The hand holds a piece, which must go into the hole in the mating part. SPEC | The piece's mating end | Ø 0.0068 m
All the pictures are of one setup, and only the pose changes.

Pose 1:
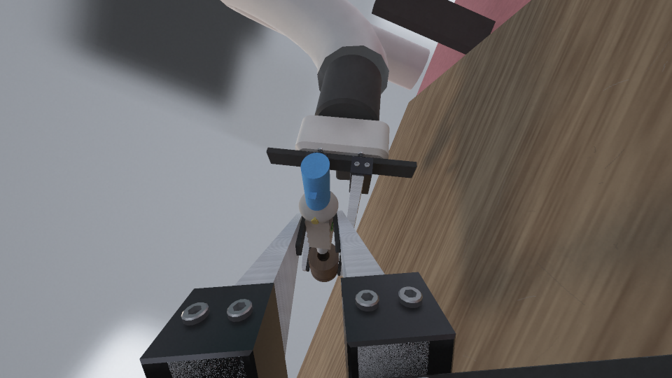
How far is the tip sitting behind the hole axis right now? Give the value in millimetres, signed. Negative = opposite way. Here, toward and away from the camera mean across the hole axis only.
0
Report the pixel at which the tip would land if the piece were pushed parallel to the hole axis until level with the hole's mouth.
(323, 254)

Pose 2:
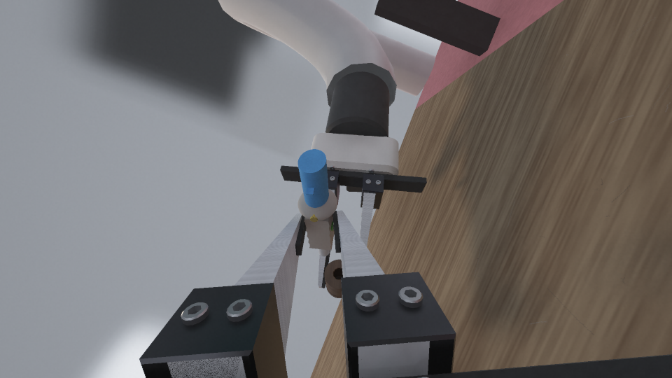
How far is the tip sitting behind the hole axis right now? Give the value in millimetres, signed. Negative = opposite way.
6
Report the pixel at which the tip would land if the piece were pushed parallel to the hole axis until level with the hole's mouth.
(326, 265)

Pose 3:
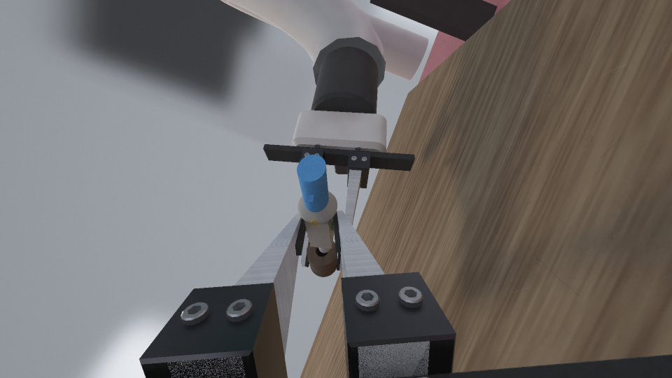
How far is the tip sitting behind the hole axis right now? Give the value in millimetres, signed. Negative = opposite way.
-2
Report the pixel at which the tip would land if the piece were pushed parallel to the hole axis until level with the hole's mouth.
(325, 252)

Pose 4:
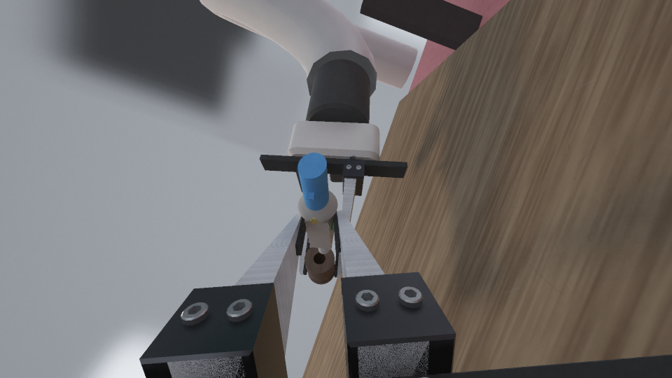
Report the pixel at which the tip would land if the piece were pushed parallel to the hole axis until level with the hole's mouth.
(325, 258)

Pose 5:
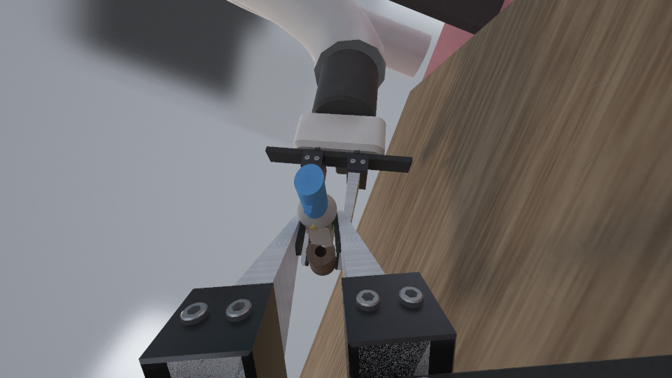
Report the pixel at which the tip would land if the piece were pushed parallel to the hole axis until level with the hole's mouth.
(327, 251)

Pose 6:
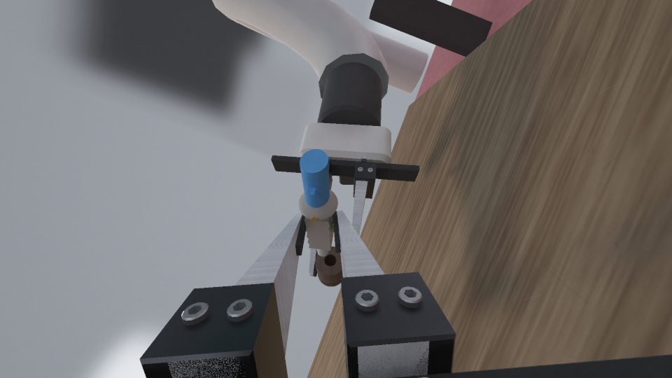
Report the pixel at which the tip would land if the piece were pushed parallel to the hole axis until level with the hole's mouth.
(324, 260)

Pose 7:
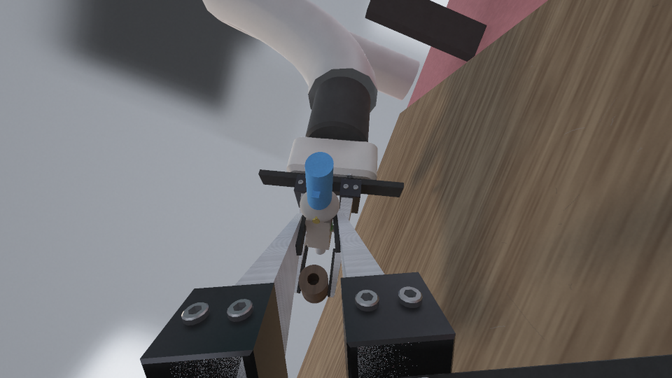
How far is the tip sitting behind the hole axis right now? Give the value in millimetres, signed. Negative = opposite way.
8
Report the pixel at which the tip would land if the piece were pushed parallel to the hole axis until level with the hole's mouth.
(321, 265)

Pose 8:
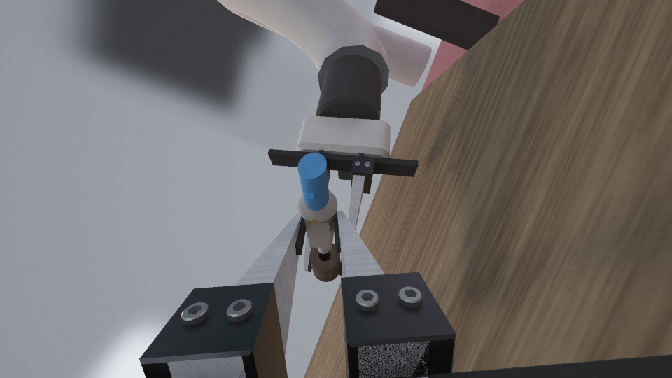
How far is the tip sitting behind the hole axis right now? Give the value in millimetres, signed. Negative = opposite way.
0
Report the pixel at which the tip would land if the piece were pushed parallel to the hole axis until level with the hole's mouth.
(324, 255)
